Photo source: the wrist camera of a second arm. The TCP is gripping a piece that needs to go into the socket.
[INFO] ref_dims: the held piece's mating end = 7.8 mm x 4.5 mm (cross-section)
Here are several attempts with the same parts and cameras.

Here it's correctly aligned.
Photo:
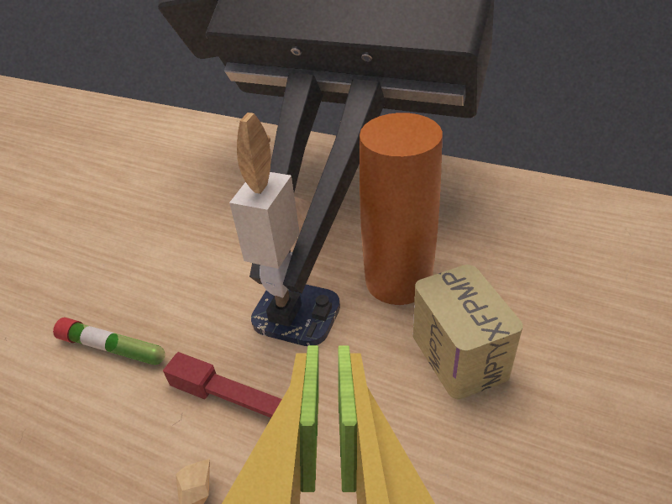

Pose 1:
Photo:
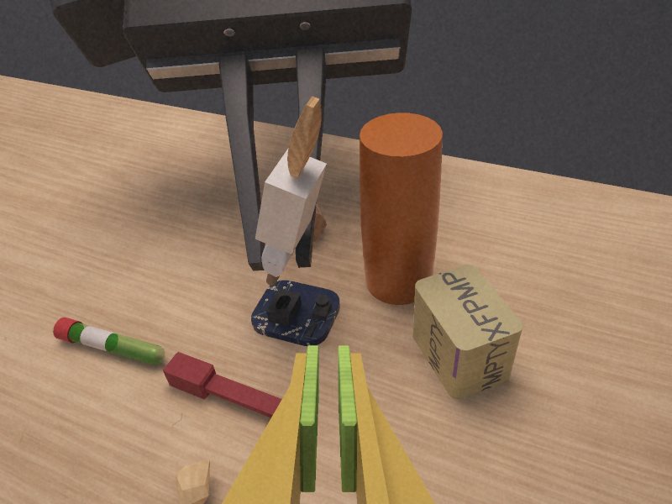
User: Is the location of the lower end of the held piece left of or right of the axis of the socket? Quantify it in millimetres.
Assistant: 2.6 mm left
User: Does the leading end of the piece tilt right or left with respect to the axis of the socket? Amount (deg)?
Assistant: 15 degrees left
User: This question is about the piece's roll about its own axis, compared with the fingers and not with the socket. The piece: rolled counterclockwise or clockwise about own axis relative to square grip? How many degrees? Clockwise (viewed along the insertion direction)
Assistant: 21 degrees clockwise
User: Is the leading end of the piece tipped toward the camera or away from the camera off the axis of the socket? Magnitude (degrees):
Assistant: 10 degrees away
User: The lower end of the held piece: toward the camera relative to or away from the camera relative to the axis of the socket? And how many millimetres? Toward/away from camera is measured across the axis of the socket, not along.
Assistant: 3.0 mm away
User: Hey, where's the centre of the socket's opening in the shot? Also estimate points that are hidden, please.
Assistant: (283,302)
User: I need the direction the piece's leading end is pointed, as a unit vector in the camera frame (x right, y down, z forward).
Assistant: [-0.21, 0.64, 0.74]

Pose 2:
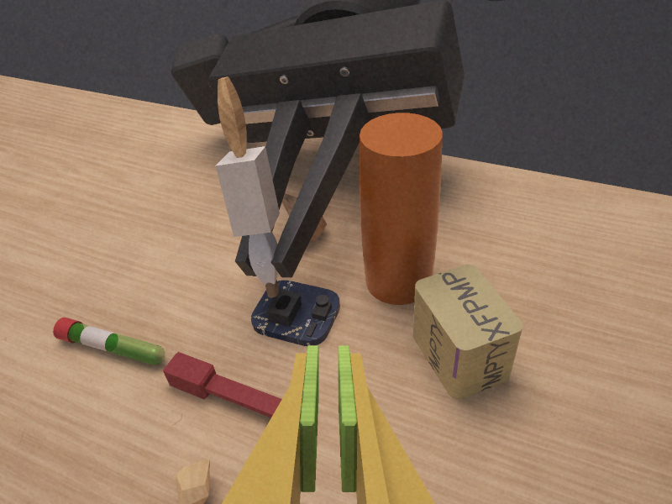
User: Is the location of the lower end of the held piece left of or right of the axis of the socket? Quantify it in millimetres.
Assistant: 3.4 mm left
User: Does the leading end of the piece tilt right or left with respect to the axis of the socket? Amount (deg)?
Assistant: 1 degree right
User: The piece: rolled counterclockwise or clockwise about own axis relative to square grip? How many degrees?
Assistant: 18 degrees counterclockwise
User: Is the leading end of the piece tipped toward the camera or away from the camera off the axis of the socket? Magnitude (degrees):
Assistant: 20 degrees toward
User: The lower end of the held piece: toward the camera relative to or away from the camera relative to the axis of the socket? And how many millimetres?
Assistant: 0.1 mm toward
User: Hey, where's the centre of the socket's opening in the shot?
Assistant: (283,302)
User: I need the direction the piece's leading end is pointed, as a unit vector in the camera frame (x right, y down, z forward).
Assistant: [0.16, 0.90, 0.40]

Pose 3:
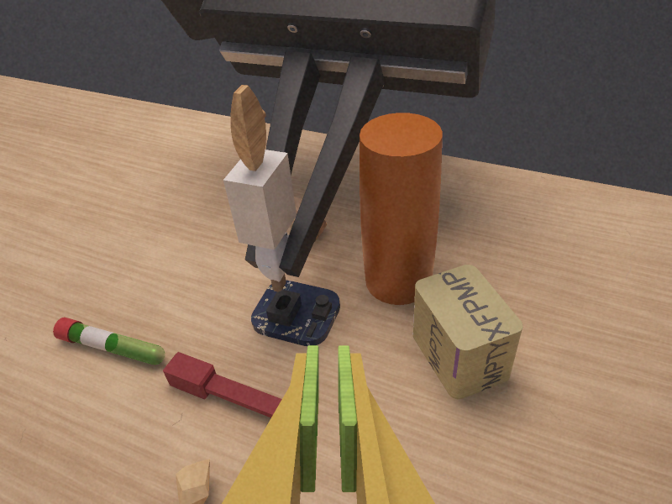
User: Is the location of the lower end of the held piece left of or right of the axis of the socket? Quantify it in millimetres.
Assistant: 0.2 mm left
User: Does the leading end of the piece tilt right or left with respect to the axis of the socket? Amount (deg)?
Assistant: 0 degrees
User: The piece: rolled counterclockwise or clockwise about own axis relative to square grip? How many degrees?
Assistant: 0 degrees
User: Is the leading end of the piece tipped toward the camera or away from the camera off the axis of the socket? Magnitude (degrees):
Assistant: 0 degrees
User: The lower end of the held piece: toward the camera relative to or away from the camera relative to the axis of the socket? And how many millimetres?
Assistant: 0.0 mm
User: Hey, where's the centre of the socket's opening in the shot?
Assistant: (283,302)
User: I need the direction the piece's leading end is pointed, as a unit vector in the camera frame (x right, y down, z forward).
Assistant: [0.07, 0.72, 0.68]

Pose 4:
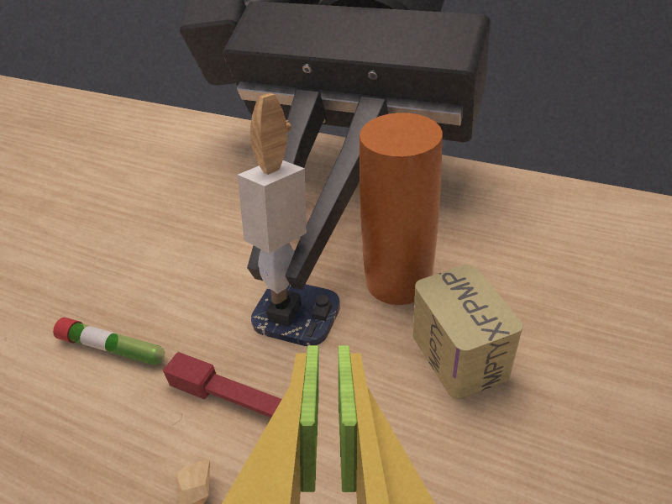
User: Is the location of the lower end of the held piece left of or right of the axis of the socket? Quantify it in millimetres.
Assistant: 1.5 mm left
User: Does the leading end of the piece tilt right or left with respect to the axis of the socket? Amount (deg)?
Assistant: 6 degrees left
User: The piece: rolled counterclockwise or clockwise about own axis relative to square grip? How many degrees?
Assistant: 21 degrees clockwise
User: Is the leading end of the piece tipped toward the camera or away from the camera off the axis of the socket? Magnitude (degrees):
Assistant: 10 degrees toward
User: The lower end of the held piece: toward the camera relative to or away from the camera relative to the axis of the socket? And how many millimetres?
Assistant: 1.4 mm away
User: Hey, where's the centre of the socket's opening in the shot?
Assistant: (283,302)
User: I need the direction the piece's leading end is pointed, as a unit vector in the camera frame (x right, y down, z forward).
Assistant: [0.00, 0.84, 0.54]
